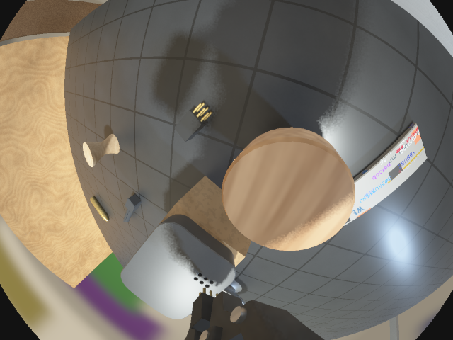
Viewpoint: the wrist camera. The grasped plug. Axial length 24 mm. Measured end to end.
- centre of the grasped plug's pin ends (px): [208, 293]
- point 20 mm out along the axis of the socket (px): [198, 308]
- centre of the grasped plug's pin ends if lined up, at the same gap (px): [202, 287]
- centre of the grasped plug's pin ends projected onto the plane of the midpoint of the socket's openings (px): [209, 287]

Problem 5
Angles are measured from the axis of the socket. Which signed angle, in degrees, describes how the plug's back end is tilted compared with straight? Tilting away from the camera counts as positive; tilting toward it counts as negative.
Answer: -6°

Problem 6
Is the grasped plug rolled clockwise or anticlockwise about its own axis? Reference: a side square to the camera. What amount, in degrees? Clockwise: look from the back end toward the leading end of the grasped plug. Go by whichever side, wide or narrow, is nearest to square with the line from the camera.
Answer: clockwise, 32°

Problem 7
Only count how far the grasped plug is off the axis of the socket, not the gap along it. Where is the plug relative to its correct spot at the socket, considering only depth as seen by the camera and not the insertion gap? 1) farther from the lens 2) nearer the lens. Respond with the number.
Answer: 1

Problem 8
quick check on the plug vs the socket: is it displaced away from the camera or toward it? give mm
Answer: away from the camera, 3.9 mm

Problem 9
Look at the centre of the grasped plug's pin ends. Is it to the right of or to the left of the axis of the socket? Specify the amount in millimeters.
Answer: right, 3.4 mm

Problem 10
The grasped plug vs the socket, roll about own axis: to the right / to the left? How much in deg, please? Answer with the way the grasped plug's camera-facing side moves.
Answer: left, 7°

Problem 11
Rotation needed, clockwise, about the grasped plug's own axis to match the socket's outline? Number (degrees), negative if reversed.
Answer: 7
